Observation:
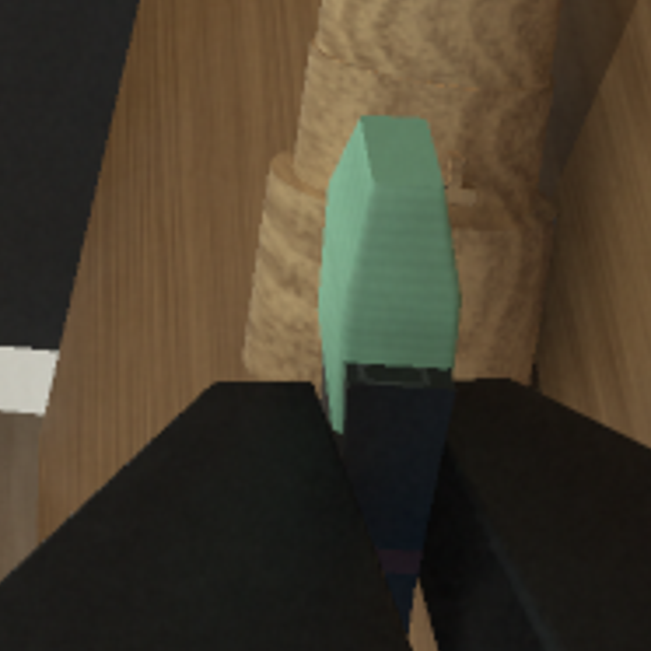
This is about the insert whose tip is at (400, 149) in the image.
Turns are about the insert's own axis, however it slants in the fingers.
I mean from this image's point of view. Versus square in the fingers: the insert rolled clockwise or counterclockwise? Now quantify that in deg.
clockwise, 5°
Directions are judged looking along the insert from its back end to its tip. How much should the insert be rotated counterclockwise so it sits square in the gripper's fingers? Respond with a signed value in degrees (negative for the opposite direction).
-5
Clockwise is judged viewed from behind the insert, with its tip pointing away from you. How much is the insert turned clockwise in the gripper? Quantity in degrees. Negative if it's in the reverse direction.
-5
